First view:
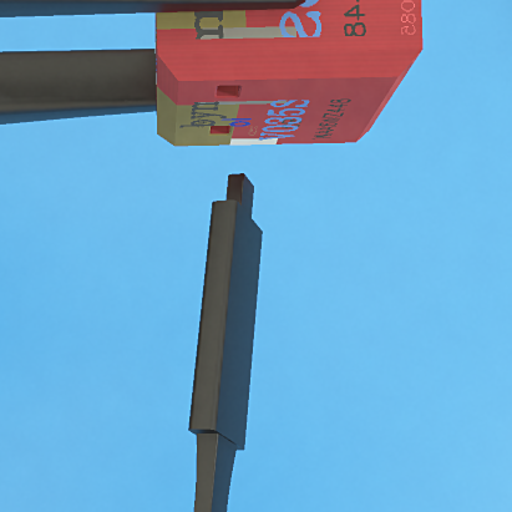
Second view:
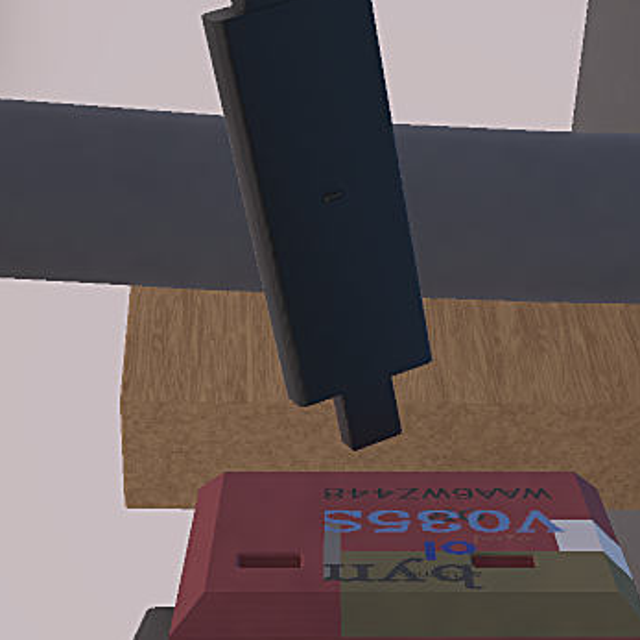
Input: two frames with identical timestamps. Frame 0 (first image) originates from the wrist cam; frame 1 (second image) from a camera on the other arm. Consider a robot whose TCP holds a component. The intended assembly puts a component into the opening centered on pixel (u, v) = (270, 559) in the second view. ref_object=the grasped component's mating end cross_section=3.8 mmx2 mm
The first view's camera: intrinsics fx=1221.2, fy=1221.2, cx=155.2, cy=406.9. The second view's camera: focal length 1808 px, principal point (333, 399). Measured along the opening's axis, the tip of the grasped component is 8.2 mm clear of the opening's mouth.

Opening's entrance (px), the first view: (228, 91)
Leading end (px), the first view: (241, 180)
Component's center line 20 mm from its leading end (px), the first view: (225, 348)
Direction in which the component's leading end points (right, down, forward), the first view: [0.10, -0.97, 0.22]
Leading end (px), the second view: (372, 438)
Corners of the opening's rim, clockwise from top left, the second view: (239, 553), (301, 553), (300, 566), (237, 566)
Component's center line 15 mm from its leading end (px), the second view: (331, 232)
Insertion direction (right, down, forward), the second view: [0.00, 0.95, 0.30]
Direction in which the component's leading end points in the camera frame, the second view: [0.18, 0.89, 0.41]
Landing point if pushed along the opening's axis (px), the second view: (371, 550)
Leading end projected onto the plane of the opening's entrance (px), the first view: (239, 109)
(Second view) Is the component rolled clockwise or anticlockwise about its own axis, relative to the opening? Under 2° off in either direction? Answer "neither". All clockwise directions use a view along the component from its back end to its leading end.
Anticlockwise
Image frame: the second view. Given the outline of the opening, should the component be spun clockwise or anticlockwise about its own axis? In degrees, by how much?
23° clockwise
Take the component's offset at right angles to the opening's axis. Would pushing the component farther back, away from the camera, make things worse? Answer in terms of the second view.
Yes
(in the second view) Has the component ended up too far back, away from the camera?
Yes
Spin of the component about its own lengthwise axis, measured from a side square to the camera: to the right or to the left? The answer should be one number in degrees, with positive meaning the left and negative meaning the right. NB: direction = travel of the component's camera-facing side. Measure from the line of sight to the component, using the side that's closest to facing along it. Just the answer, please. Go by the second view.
-20
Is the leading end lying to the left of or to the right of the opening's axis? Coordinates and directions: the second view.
Right
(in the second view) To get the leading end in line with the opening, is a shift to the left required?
Yes
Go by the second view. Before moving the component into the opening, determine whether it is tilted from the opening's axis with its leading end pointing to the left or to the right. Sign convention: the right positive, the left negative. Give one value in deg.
11
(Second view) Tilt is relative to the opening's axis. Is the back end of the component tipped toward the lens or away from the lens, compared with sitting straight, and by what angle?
Toward the lens, 7°
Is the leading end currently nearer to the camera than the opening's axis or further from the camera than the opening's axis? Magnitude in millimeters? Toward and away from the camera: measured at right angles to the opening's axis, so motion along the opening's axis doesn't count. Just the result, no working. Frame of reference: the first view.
7.1 mm further
